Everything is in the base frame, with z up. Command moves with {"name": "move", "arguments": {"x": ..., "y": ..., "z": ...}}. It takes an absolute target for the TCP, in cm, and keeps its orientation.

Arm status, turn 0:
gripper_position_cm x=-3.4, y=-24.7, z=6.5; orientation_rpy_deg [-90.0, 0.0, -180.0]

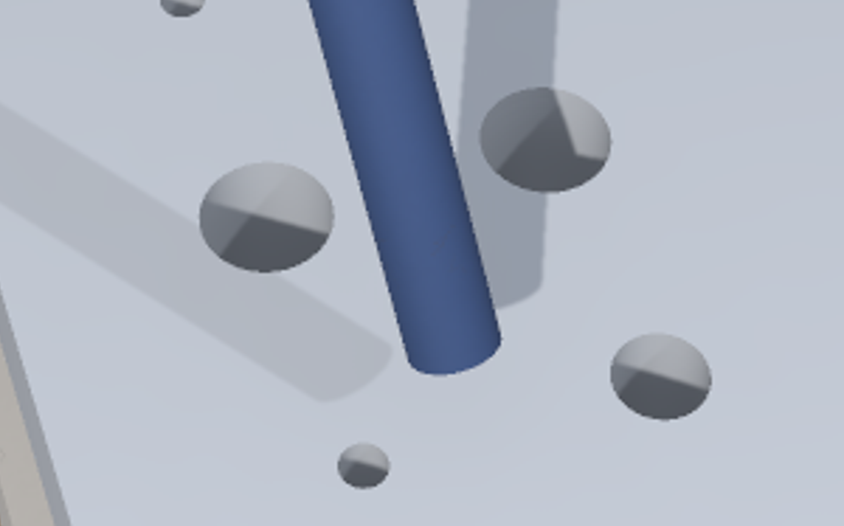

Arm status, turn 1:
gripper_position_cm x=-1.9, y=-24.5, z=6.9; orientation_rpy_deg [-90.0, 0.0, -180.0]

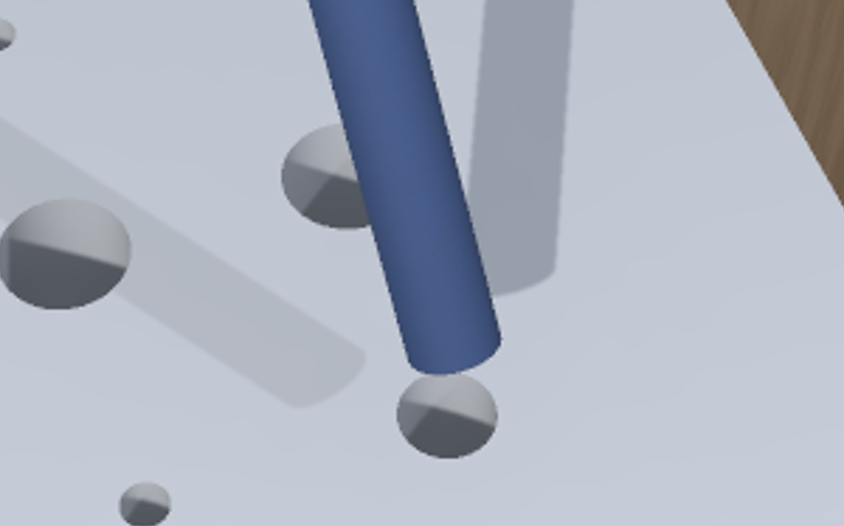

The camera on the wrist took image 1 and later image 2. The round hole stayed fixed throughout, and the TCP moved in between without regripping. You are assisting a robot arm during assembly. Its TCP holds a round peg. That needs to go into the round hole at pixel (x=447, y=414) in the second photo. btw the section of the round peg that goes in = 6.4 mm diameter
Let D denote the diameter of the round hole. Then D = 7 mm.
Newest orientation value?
[-90.0, 0.0, -180.0]
